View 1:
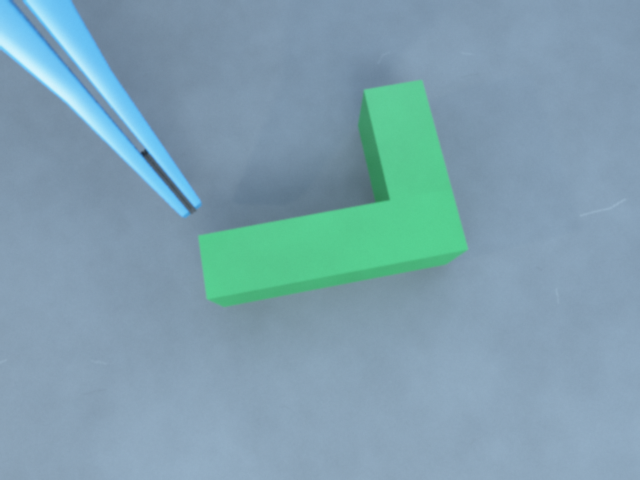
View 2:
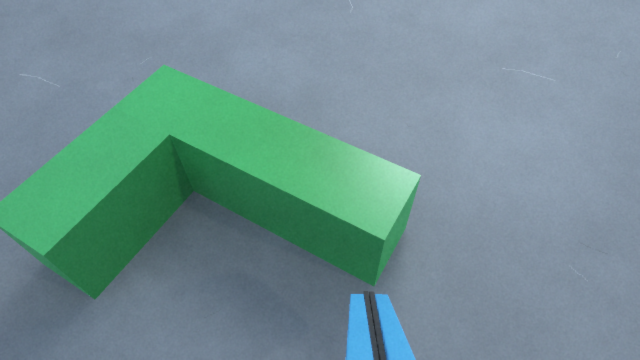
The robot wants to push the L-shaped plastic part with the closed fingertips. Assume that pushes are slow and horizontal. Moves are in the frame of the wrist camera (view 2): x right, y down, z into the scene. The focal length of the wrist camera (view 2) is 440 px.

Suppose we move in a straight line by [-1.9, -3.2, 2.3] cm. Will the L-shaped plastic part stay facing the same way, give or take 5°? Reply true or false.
false
